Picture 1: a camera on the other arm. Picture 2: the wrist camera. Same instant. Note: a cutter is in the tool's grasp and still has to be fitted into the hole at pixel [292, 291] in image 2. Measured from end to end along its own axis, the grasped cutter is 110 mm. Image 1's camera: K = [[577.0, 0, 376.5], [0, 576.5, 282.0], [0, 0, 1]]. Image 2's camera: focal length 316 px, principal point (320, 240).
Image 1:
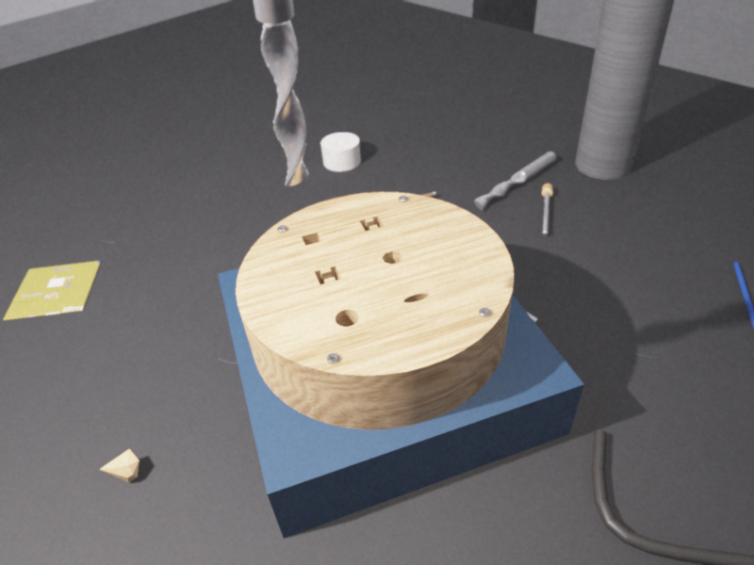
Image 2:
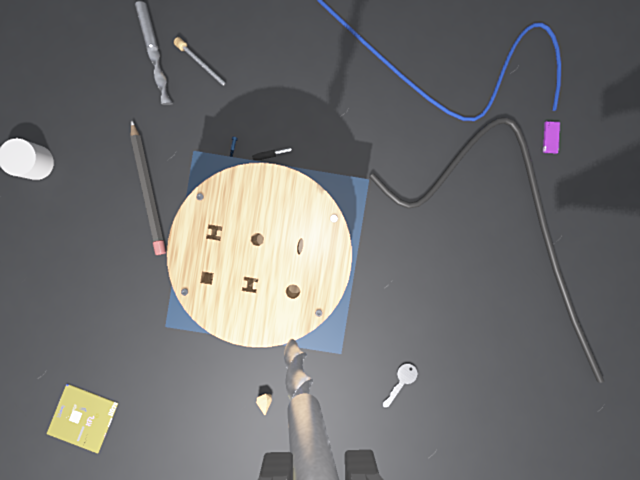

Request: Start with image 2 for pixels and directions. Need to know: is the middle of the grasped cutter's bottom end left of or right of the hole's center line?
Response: Right

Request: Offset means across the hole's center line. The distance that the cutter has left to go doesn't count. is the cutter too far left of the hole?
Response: no

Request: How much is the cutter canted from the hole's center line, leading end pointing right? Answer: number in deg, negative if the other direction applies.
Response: -7

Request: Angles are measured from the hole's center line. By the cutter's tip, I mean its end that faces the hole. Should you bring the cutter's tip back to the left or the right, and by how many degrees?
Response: The right, 7°

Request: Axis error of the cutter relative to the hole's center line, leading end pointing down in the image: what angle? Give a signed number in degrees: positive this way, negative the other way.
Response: 0

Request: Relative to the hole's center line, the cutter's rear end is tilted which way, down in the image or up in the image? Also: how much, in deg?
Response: 0°

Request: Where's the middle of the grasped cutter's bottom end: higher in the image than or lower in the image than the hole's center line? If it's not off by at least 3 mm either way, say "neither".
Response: Lower

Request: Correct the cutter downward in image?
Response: No
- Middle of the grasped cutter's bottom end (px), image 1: (296, 178)
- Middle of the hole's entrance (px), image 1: (347, 318)
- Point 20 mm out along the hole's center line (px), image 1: (343, 288)
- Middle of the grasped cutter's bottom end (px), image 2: (294, 348)
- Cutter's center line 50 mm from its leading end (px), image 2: (301, 393)
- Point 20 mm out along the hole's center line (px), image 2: (291, 295)
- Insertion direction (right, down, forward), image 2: [-0.02, 0.00, 1.00]
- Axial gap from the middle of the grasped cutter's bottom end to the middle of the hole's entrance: 90 mm
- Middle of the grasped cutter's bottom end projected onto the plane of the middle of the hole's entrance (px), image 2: (301, 310)
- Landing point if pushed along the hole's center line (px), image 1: (324, 338)

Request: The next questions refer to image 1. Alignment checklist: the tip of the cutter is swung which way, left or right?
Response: left

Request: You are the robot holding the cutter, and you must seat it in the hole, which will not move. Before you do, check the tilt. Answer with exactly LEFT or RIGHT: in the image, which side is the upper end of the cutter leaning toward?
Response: RIGHT
